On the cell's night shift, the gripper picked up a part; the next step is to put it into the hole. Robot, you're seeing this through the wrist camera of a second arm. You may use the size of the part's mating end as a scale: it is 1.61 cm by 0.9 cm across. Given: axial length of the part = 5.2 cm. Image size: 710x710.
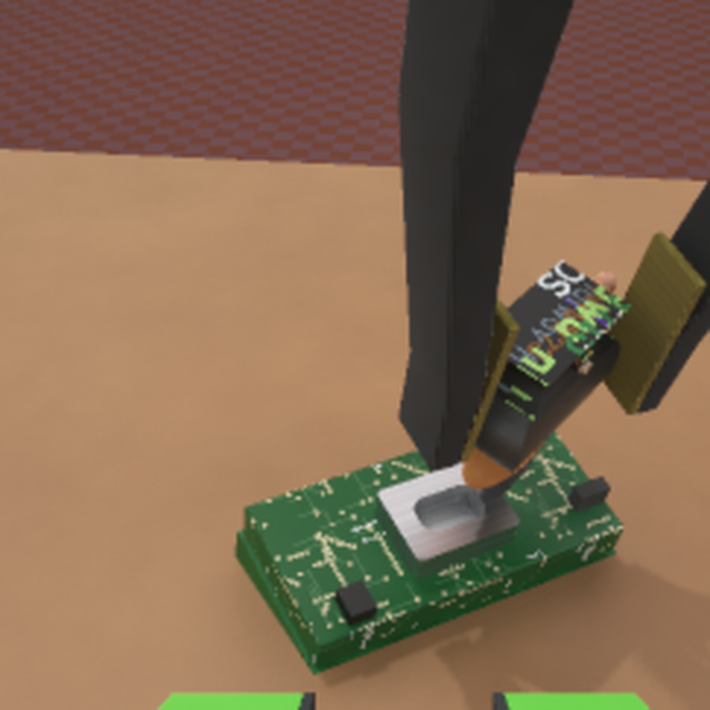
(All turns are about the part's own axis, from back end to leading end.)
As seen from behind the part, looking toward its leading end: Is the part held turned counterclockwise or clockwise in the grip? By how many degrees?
25° counterclockwise
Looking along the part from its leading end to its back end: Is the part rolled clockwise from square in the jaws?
Yes
